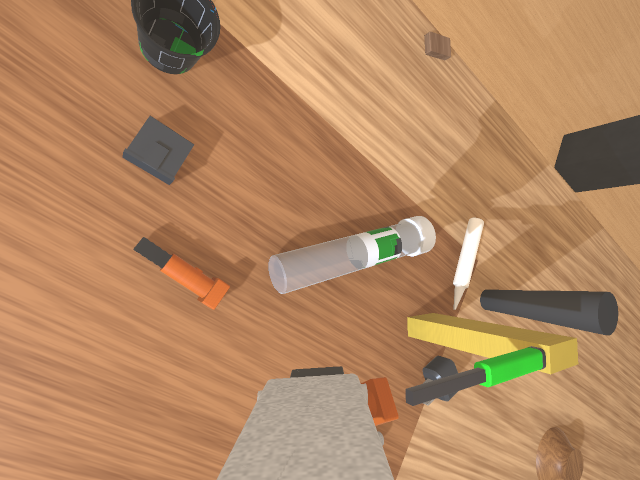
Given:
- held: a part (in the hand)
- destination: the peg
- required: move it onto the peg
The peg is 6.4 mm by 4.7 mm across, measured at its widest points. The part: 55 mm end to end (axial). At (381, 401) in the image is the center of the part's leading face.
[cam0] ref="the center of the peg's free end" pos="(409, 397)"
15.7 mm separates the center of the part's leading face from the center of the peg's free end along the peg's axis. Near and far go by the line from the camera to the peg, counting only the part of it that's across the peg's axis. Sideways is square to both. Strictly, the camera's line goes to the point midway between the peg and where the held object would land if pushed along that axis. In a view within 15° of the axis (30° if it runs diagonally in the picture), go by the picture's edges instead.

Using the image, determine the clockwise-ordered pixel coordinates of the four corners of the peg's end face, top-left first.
(405, 388), (412, 391), (413, 406), (405, 402)
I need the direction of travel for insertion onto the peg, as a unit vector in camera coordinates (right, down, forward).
[0.86, -0.02, 0.50]
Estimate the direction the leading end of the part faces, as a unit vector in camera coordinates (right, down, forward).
[0.79, 0.13, 0.59]
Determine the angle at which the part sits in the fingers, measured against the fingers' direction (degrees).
54°
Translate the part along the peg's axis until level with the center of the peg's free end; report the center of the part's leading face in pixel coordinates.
(408, 393)
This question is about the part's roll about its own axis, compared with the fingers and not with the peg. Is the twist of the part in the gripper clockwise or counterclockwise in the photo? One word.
counterclockwise
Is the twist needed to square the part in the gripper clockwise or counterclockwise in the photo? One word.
clockwise
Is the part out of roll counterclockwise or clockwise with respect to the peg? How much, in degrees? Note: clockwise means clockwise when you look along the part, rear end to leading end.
counterclockwise, 31°
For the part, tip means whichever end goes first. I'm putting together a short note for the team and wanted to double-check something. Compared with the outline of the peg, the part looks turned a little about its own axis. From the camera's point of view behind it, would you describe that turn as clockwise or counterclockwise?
Counterclockwise
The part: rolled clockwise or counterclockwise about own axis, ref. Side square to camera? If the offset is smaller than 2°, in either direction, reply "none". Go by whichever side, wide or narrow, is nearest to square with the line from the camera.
counterclockwise
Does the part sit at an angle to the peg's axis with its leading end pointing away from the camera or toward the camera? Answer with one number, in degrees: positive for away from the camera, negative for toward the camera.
10
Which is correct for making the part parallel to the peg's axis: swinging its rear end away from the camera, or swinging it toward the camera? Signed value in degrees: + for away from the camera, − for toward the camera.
10
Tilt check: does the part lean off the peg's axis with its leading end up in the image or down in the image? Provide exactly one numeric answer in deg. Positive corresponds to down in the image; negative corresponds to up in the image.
4
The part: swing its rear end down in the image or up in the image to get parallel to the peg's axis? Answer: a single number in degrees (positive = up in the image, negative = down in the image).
-4
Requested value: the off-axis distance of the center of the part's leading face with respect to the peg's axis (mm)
1.8 mm
